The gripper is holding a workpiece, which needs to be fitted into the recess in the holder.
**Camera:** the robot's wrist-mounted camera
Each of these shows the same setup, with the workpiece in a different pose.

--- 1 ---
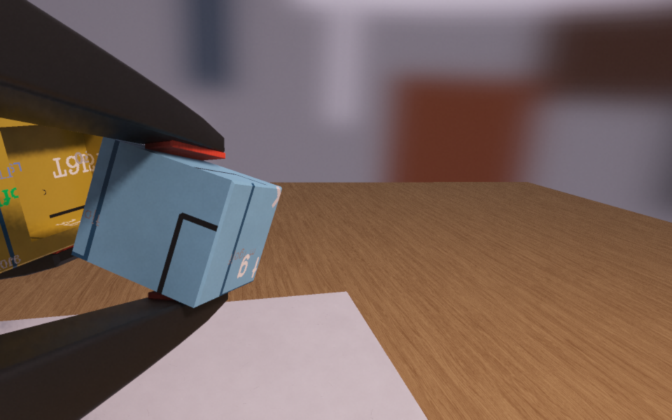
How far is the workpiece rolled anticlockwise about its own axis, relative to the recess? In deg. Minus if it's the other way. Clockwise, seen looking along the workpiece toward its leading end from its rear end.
-16
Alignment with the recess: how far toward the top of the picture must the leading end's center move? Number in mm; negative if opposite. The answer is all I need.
7.7
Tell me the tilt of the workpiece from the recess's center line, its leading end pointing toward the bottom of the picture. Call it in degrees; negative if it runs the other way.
-17
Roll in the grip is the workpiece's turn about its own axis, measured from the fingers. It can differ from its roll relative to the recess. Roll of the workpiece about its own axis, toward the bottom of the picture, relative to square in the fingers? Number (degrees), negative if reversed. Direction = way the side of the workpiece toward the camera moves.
1
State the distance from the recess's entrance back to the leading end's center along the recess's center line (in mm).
36.6 mm

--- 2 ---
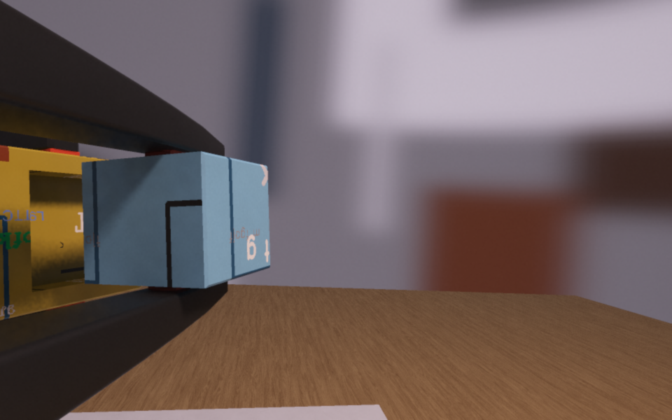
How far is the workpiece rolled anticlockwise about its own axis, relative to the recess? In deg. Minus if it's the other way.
0
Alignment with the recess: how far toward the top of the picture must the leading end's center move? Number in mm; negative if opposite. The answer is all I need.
-2.2
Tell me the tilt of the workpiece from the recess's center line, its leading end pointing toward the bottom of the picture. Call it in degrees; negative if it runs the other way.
-1
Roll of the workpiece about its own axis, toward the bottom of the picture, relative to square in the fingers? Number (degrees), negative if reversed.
0
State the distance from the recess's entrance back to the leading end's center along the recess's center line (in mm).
20.6 mm
